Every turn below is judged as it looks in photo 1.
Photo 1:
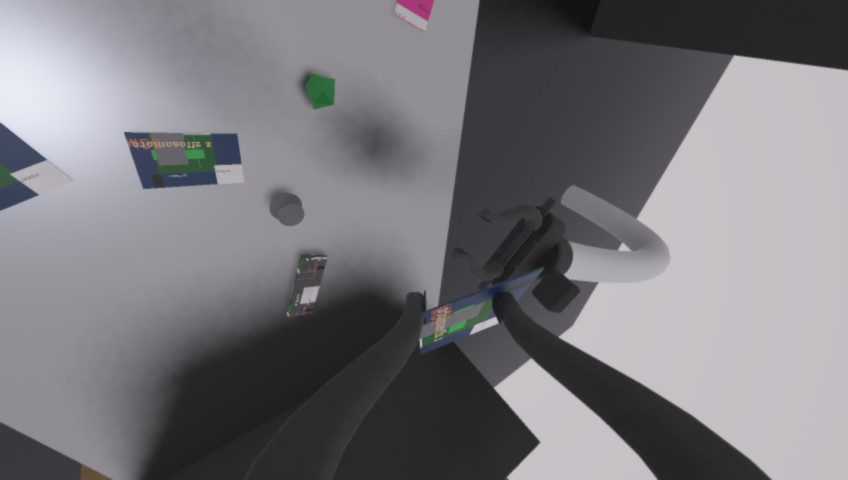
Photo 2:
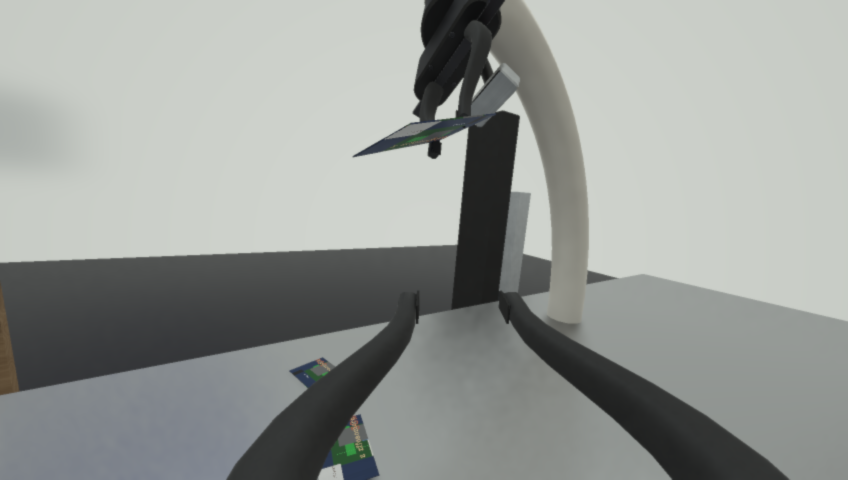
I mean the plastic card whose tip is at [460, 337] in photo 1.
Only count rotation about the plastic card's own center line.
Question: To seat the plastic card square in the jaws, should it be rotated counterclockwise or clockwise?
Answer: Clockwise

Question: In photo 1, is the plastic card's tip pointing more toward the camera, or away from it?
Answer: Away
